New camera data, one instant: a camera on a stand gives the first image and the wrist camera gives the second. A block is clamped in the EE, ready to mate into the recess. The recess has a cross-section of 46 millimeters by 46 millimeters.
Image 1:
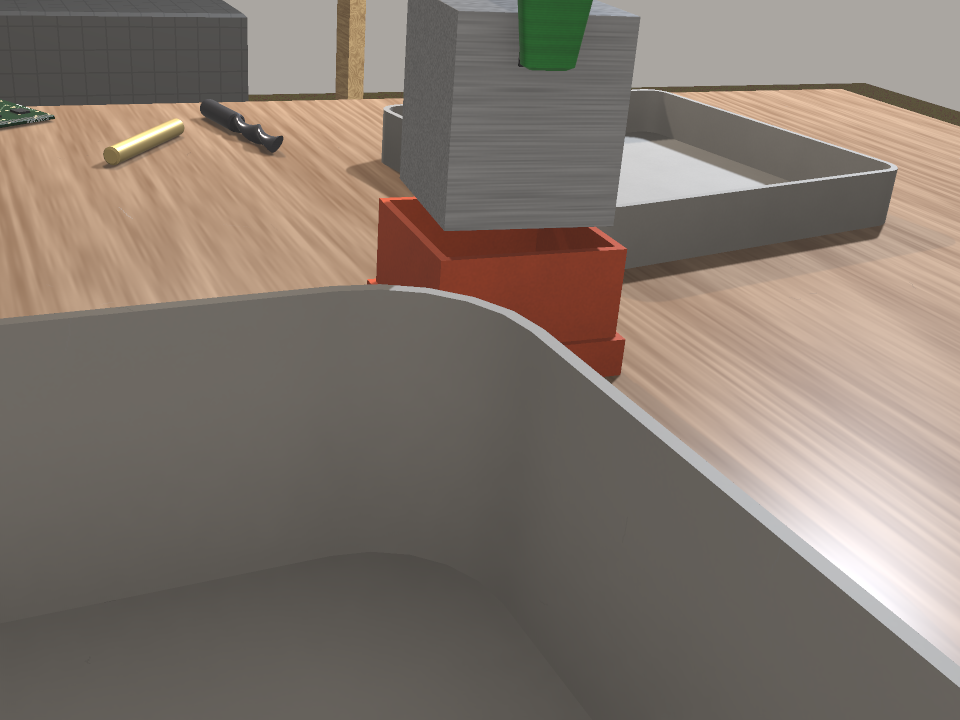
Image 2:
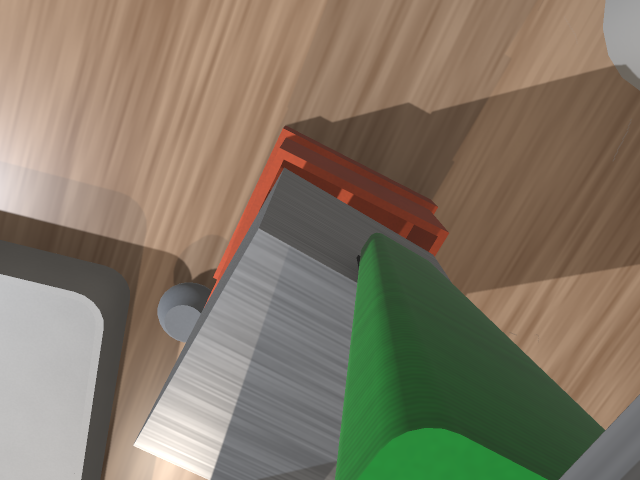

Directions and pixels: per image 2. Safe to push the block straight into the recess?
Not yet. Turn the block 4 degrees anticlockwise, as seen from its rear end. Move the block 2 mm to the right and 1 mm toward the viewer. Then push it straight in.
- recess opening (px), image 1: (498, 222)
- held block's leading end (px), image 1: (502, 201)
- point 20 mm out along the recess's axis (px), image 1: (504, 148)
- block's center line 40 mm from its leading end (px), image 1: (515, 47)
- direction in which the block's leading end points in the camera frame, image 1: [-0.07, 0.90, 0.42]
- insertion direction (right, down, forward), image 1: [-0.07, 0.90, 0.42]
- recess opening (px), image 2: (323, 271)
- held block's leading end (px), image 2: (316, 282)
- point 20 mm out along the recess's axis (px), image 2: (323, 303)
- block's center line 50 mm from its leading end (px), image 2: (313, 401)
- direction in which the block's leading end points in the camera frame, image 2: [0.00, -0.31, 0.95]
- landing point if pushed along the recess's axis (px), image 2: (316, 274)
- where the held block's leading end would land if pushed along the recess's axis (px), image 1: (500, 220)
